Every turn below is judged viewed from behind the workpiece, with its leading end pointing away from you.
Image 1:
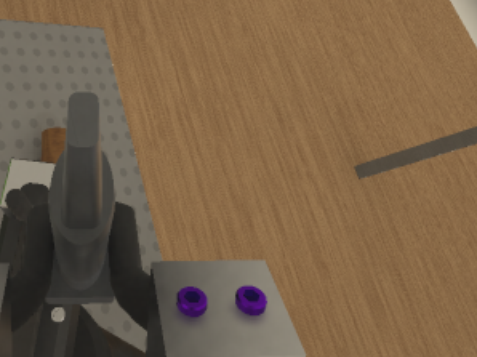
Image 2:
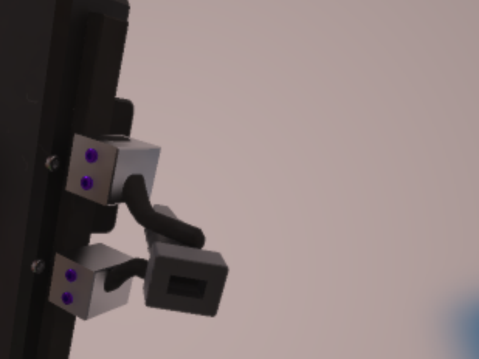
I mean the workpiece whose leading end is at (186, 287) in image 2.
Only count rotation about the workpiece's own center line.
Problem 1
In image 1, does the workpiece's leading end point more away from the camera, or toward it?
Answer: Away
